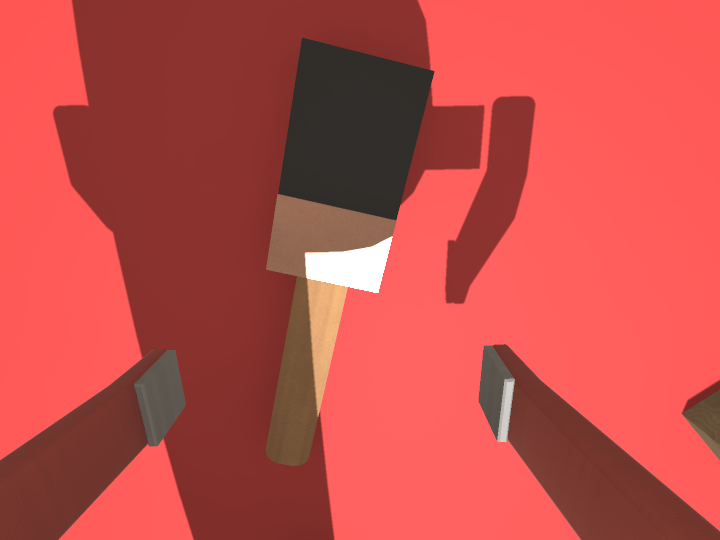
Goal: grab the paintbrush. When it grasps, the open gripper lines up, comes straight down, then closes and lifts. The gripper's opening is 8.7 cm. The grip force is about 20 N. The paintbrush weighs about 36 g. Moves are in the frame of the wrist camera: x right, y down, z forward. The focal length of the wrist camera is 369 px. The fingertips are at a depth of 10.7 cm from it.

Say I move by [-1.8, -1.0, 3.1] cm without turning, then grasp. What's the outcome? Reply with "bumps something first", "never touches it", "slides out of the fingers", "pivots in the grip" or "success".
success

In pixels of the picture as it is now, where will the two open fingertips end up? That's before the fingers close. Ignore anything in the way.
[172, 326] and [404, 323]

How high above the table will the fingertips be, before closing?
0.8 cm

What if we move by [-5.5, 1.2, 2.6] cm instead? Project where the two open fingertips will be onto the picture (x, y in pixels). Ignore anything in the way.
[63, 391] and [303, 388]

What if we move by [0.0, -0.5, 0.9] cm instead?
[194, 352] and [470, 348]

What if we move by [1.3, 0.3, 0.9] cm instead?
[235, 379] and [511, 376]

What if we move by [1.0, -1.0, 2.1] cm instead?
[238, 332] and [488, 329]

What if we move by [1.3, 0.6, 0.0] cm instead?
[226, 397] and [525, 393]

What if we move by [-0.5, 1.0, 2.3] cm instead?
[200, 385] and [445, 382]
